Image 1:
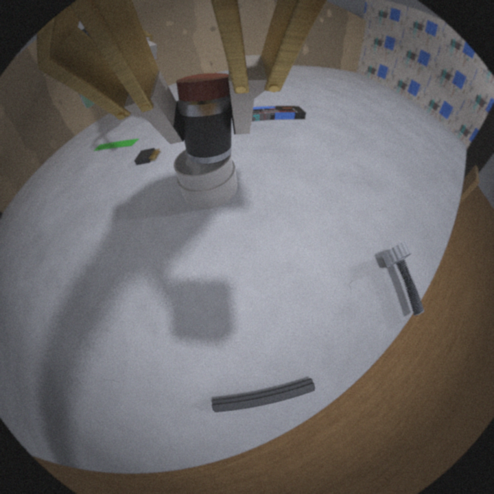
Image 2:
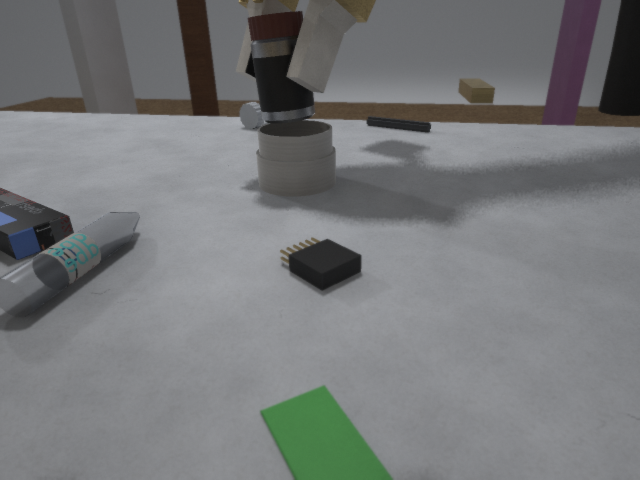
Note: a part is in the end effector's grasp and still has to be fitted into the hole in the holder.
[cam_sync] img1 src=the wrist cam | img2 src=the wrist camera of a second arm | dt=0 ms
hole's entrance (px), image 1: (201, 157)
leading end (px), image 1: (209, 153)
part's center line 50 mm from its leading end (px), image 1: (204, 89)
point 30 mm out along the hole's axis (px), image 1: (193, 124)
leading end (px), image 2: (289, 118)
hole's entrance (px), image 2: (294, 128)
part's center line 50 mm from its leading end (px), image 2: (277, 31)
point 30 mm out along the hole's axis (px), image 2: (292, 76)
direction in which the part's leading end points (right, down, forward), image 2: [0.11, 0.91, 0.41]
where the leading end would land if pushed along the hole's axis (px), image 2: (289, 125)
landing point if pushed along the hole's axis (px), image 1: (210, 157)

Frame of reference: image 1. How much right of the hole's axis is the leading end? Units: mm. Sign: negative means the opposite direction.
6

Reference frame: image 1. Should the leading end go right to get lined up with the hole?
no

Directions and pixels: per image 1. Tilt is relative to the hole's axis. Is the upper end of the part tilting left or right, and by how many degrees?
Right, 5.4 degrees

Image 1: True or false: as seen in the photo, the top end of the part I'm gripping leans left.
False

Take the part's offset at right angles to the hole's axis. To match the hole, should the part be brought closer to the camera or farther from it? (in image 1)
Farther
